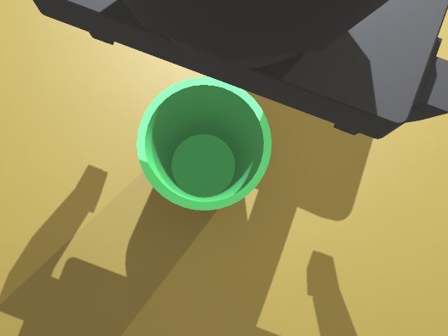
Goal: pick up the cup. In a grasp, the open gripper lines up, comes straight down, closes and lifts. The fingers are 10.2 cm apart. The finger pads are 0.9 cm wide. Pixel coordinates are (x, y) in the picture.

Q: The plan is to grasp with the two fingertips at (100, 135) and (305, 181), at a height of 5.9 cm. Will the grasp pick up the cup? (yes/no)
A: yes
